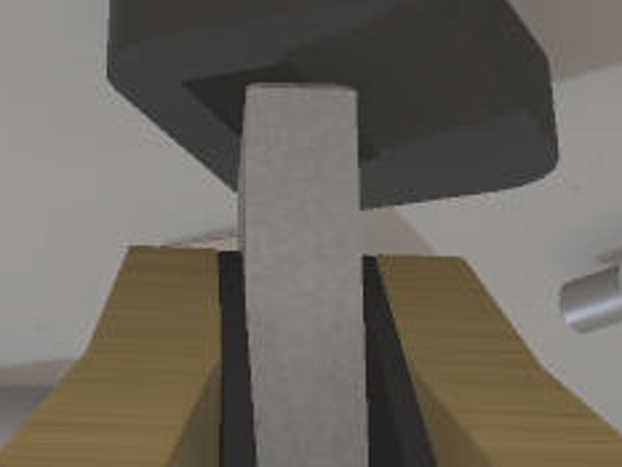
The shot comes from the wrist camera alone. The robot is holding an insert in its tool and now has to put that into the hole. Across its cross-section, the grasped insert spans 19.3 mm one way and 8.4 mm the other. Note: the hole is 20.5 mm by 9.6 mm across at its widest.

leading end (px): [293, 129]
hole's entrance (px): [283, 121]
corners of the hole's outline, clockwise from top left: [178, 82], [289, 62], [382, 158], [278, 173]
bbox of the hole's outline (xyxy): [178, 62, 382, 173]
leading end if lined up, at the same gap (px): [284, 134]
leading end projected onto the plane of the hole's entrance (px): [293, 116]
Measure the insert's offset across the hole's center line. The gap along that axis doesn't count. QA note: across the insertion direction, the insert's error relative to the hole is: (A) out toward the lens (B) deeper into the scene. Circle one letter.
A
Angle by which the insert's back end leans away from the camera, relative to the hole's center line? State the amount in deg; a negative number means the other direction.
0
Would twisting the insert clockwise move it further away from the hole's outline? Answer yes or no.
Yes
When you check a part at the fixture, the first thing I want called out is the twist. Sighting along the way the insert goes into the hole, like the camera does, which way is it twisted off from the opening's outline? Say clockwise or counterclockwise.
clockwise
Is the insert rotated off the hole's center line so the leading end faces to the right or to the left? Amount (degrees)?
0 degrees
